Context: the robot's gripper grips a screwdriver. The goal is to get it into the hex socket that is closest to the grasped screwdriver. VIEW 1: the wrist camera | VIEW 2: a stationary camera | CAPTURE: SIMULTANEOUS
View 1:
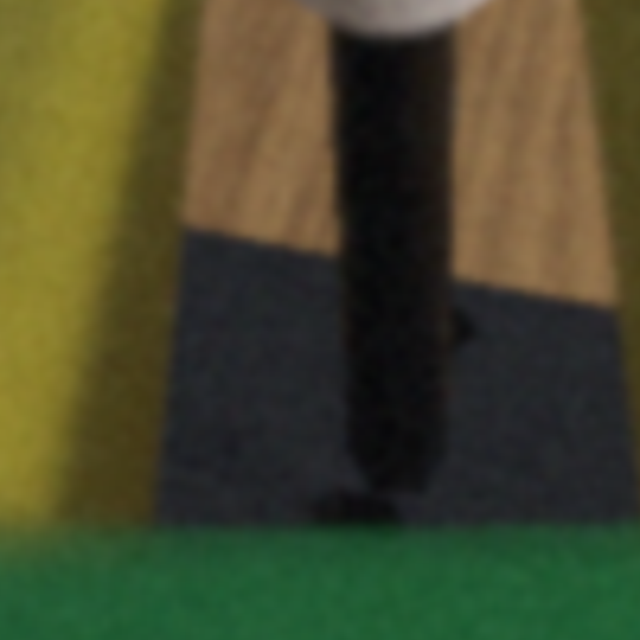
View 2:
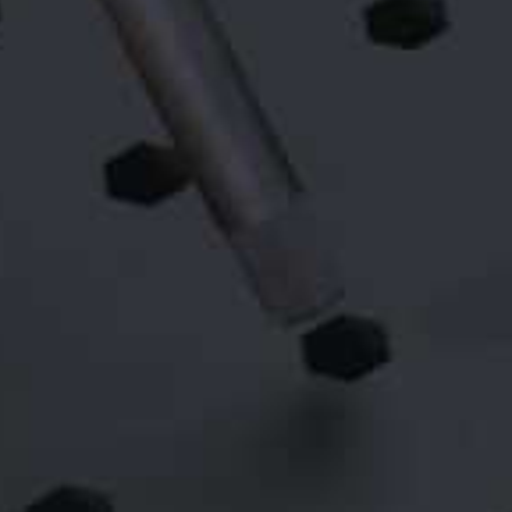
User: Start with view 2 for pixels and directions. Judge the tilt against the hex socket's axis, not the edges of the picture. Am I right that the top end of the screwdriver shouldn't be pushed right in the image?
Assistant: No

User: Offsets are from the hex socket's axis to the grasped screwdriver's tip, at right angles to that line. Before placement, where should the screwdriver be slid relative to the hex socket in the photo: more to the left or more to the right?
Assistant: It should be slid more to the right.

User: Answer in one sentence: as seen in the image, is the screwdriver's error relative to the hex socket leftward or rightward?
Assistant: Its error is leftward.

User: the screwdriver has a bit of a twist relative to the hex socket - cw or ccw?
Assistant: ccw

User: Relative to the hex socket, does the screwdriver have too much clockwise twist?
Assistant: No.

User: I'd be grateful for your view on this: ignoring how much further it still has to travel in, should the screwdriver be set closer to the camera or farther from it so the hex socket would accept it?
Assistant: farther

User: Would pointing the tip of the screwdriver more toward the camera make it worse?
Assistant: Yes

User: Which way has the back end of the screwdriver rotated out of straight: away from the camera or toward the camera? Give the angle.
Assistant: Away from the camera, 25°

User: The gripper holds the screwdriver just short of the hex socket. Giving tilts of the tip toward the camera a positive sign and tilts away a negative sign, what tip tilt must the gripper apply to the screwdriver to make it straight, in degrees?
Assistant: -25°
